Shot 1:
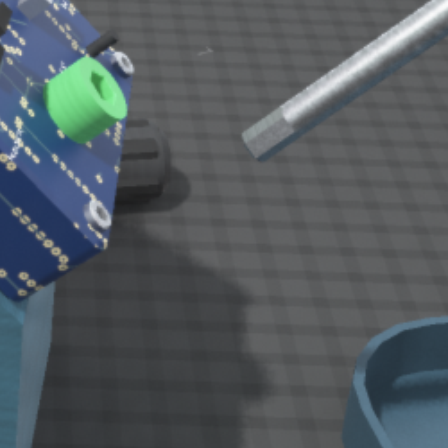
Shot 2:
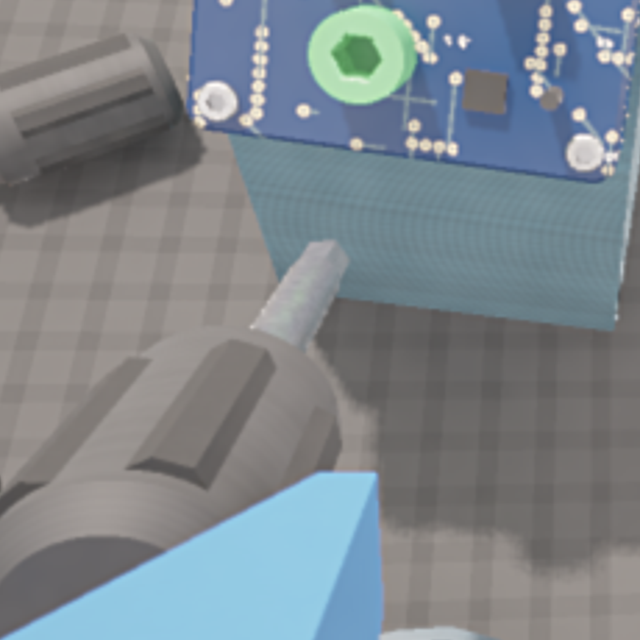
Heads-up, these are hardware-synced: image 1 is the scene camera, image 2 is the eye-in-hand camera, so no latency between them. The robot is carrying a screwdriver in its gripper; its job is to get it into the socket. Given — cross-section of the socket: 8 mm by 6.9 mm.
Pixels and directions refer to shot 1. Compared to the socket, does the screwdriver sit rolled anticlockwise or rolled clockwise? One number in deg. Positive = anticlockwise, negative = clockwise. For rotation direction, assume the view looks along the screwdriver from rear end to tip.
9
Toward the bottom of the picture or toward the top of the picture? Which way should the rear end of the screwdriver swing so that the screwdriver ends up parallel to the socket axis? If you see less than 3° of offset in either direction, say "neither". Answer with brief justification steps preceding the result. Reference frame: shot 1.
Tip at (250, 149)
30 mm back along its center line: (375, 62)
If it were straight, that would be at (377, 69)
The difference has a component of 6.4 px toward the top of the picture
At about 5.23 px/mm, that's 6.4 / 5.23 = 1.2 mm
Its rear end leans asin(1.2 / 30) = 2° that way, so its tip points toward the bottom of the picture
Answer: neither
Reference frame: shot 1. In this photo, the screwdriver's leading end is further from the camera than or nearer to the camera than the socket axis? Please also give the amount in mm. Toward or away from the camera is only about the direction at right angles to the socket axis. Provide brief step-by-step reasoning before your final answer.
Shot 1: tip at (250, 149), socket at (103, 87)
Shot 2: tip at (325, 260), socket at (356, 57)
Let g be the gap along the axis, d the offset away from shot 1's camera, and s the offset downward in shot 1
s ≈ 26.4 mm
In shot 1 it looks 17.3 mm out along the axis: 0.93 g + 0.38 d - 0.02 s = 17.3
In shot 2 it looks 25.4 mm across the axis (down is positive): 0.84 d + 0.55 s = 25.4
Solving: g = 13.9 mm, d = 13.0 mm
Answer: 13.0 mm further
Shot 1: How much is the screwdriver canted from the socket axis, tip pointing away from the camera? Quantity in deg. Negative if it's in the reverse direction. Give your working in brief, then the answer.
Tip at (250, 149)
30 mm back along its center line: (375, 62)
If it were straight, that would be at (377, 69)
The difference has a component of 3.6 px further from the camera
At about 1.21 px/mm, that's 3.6 / 1.21 = 3.0 mm
Its rear end leans asin(3.0 / 30) = 6° that way, so its tip points nearer to the camera
Answer: -6
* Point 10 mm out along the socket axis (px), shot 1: (142, 60)
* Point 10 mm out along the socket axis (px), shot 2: (339, 65)
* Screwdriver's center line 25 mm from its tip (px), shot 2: (294, 313)
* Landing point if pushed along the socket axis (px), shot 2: (349, 237)
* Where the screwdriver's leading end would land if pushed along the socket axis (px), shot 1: (196, 183)
